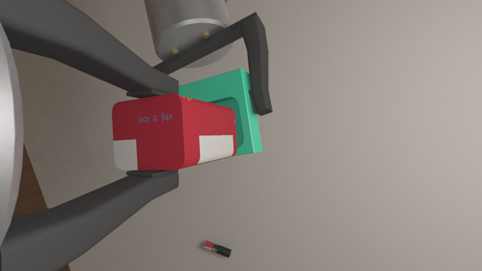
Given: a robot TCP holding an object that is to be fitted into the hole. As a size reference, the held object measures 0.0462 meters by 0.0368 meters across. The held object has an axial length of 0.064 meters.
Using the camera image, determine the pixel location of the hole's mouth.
(212, 126)
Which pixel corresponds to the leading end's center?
(208, 133)
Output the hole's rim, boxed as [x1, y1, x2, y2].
[183, 94, 245, 155]
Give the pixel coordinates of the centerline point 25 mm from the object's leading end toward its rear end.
(189, 133)
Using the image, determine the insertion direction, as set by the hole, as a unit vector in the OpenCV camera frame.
[0.36, -0.01, 0.93]
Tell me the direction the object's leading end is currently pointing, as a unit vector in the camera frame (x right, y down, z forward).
[0.36, -0.01, 0.93]
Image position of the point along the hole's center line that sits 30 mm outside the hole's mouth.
(191, 125)
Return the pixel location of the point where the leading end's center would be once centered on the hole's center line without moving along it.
(207, 126)
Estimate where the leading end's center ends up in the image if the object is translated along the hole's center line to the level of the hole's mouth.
(213, 133)
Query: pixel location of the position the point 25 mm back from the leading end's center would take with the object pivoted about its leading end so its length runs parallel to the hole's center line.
(189, 133)
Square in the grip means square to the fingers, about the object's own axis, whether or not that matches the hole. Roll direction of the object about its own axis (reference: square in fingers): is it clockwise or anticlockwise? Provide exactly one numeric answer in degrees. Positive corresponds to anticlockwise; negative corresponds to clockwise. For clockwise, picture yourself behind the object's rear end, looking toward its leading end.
4
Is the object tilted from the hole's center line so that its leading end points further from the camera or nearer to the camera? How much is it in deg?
0 deg
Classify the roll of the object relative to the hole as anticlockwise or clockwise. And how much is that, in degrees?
6 deg clockwise
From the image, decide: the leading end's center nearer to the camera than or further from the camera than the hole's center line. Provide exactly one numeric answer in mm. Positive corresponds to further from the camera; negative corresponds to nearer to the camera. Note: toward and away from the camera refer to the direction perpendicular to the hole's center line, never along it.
-1.0
